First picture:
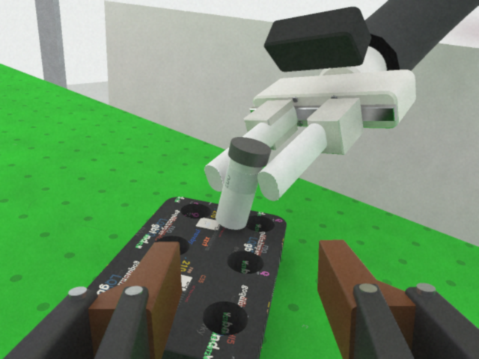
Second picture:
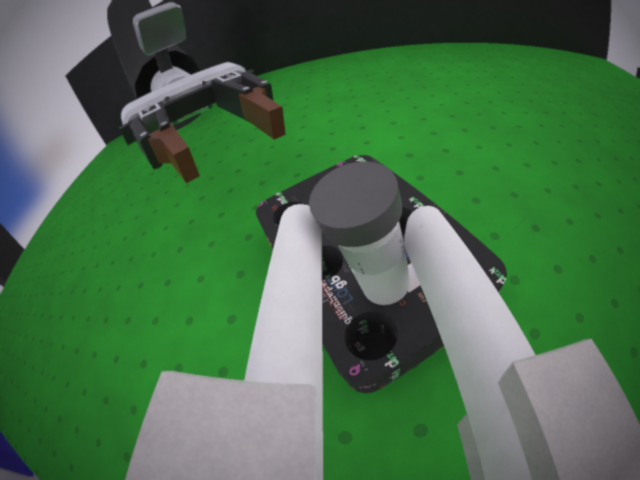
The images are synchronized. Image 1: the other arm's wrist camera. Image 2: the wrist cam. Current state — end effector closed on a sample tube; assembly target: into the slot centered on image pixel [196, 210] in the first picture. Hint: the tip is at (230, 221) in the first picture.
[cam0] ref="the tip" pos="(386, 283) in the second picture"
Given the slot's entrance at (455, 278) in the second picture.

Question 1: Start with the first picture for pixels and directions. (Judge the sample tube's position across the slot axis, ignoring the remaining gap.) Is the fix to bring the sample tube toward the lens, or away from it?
Away from the lens, 21 mm.
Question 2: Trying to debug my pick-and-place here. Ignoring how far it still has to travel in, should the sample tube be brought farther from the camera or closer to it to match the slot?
Farther
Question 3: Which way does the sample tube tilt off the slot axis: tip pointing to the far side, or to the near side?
far side
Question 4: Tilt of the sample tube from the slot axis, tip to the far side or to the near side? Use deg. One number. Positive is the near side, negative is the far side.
-2
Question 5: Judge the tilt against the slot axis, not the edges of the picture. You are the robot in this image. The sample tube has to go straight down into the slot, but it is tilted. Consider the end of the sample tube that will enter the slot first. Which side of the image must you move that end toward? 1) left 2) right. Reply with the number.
2
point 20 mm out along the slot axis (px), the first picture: (197, 186)
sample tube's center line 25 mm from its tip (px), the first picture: (239, 189)
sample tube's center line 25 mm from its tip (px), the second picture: (375, 252)
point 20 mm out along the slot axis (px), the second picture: (462, 251)
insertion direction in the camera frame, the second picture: [0.24, 0.64, 0.73]
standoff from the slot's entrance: 6 mm
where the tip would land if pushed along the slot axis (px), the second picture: (386, 289)
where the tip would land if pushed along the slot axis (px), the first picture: (229, 228)
